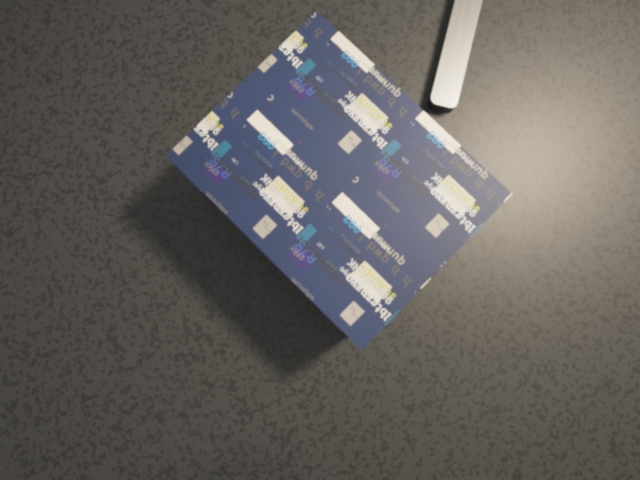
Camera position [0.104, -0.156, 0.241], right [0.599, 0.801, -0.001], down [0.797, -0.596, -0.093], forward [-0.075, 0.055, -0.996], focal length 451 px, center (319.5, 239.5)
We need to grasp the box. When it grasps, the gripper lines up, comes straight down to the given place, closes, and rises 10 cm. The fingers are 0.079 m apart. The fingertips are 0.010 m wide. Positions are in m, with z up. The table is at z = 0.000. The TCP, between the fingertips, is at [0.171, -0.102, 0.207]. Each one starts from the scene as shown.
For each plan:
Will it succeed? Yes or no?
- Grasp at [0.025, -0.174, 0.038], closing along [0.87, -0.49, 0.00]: No
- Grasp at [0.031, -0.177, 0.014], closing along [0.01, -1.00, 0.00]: No
